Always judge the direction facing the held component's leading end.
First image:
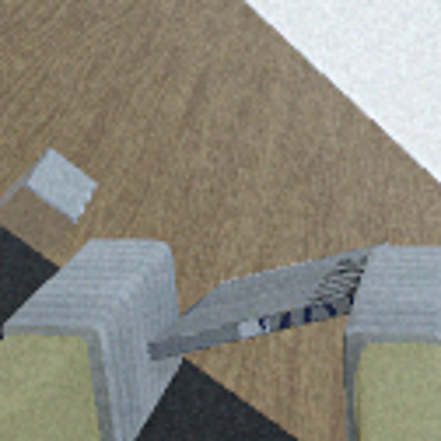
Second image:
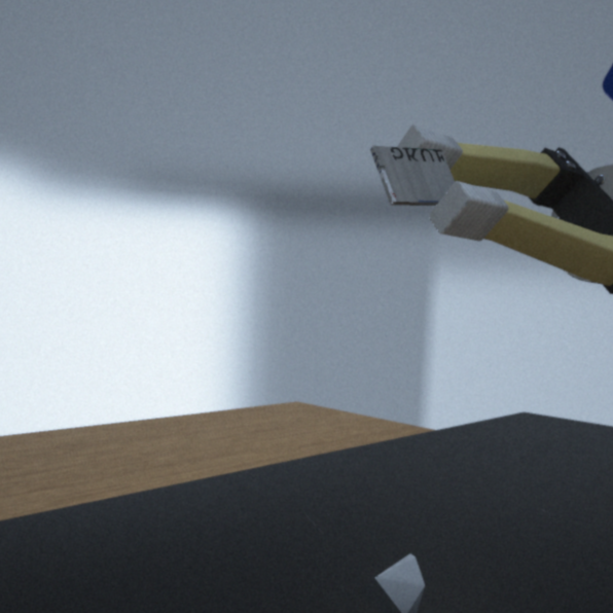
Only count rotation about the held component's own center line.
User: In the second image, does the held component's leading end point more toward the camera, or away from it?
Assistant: Toward
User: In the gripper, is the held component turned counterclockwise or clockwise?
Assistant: Clockwise
